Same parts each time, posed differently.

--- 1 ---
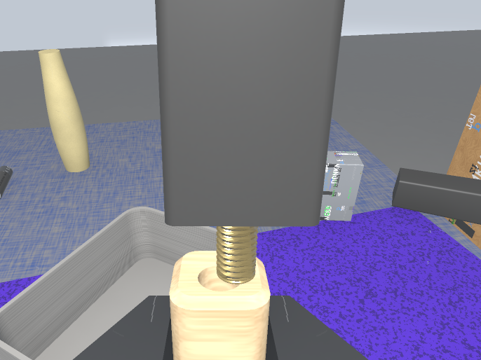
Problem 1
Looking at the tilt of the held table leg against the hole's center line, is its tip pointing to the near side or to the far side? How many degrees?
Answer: 0.0°
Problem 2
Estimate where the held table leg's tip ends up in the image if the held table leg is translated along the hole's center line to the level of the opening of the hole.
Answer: (235, 276)

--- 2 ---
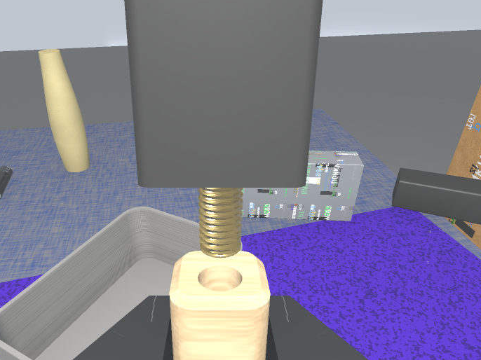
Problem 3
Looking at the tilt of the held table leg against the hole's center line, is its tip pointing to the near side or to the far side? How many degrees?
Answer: 0.0°
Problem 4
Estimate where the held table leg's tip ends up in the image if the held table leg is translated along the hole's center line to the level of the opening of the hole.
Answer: (219, 282)

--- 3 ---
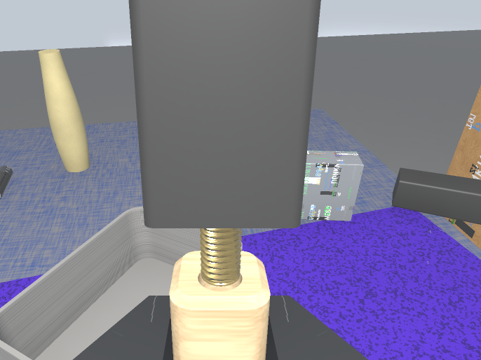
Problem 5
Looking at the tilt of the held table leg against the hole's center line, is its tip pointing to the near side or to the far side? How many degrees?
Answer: 0.0°
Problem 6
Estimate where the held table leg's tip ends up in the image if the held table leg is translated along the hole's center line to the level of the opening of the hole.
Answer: (220, 278)

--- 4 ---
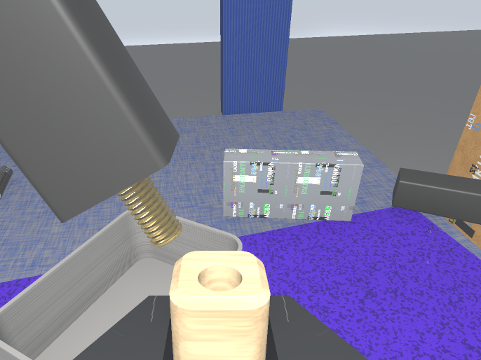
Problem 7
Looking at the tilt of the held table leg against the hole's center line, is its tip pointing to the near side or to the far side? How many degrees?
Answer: Near side, 2.6°
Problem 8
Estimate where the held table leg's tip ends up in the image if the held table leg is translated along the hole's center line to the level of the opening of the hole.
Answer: (169, 247)

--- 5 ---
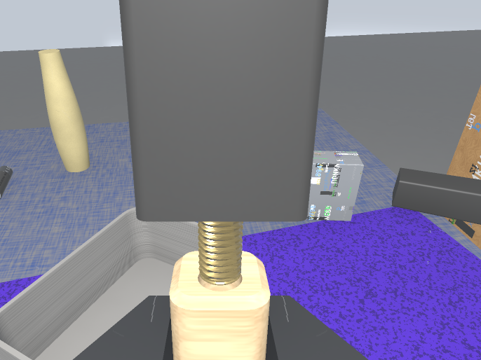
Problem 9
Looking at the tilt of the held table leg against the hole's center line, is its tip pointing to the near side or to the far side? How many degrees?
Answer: 0.0°
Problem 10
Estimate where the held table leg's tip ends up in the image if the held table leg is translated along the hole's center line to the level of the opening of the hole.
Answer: (219, 290)

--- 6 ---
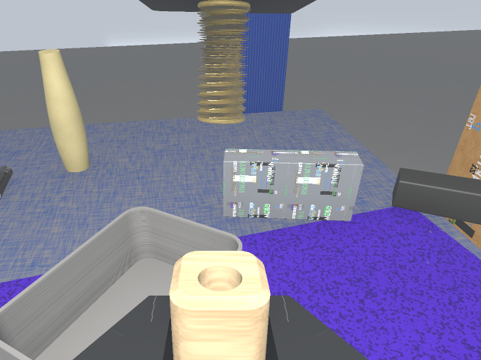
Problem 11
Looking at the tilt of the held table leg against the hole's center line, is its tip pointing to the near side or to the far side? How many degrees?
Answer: Near side, 2.0°
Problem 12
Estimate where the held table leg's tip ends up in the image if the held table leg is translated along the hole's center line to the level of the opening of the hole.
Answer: (220, 281)

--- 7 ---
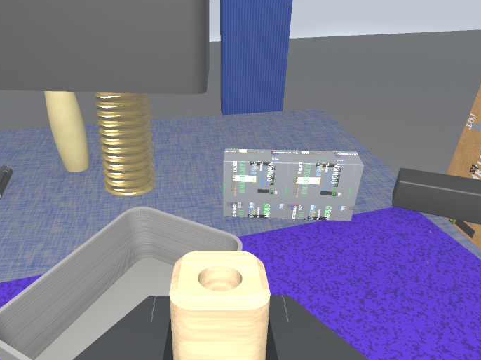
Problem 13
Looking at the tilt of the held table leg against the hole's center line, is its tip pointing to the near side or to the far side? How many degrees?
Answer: Far side, 3.4°
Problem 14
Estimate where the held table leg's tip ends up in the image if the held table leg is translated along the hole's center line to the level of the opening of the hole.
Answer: (141, 300)

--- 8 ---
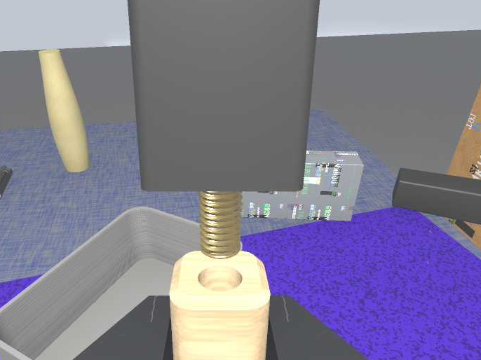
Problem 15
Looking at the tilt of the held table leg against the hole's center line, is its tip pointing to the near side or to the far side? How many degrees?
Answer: 0.0°
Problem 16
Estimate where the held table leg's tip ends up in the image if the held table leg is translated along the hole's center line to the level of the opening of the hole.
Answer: (220, 277)
